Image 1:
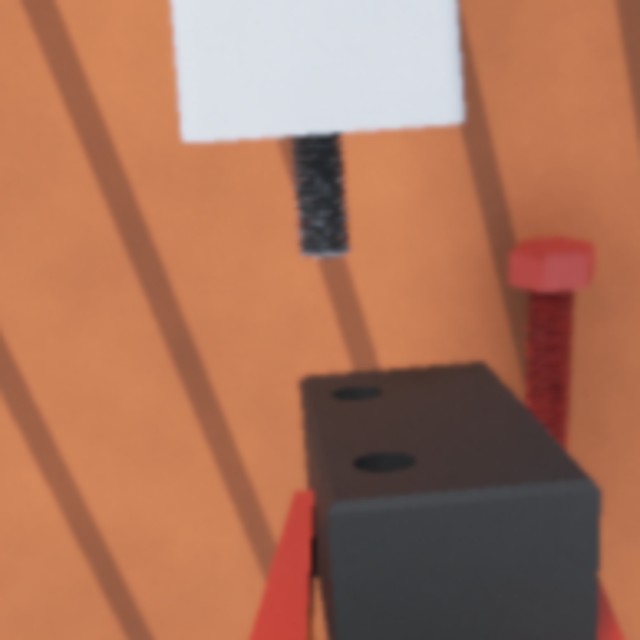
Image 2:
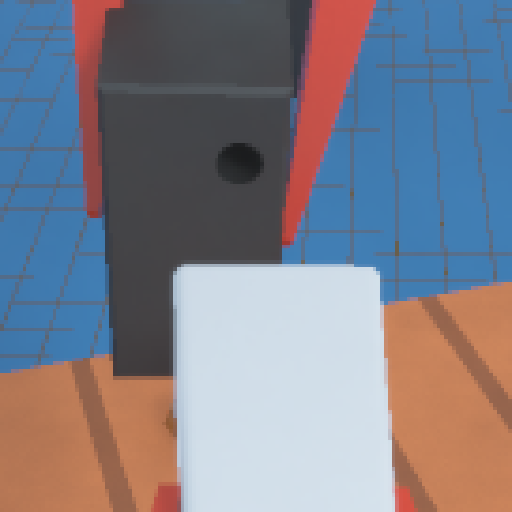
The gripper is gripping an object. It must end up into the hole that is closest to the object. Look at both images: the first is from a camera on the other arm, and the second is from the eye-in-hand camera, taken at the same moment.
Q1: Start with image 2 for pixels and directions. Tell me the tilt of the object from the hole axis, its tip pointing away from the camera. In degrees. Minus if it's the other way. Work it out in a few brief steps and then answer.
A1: If it were straight, the object would be seen about 37° from end-on
It's seen about 33° from end-on
Its tail end leans 37 - 33 = 4° closer to the camera, so its tip points farther from the camera
=> 4
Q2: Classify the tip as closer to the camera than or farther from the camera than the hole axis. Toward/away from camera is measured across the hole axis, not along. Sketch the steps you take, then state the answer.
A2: Image 2: tip at (270, 294), hole at (239, 164)
Image 1: tip at (324, 252), hole at (384, 462)
Let g be the gap along the axis, d the offset away from image 2's camera, and s the offset to the right in image 2
s ≈ 4.1 mm
In image 2 it looks 18.0 mm out along the axis: 0.52 g + 0.85 d - 0.02 s = 18.0
In image 1 it looks 23.3 mm out along the axis: 0.95 g + 0.32 d - 0.05 s = 23.3
Solving: g = 22.1 mm, d = 7.7 mm
=> Farther
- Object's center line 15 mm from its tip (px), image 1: (314, 106)
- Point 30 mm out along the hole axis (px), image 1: (369, 181)
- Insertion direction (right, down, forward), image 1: [0.05, 0.92, 0.39]
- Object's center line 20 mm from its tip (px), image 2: (274, 378)
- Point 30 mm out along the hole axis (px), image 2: (240, 284)
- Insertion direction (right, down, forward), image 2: [0.01, -0.75, 0.67]
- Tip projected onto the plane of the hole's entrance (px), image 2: (267, 207)
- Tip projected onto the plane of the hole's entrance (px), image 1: (338, 445)
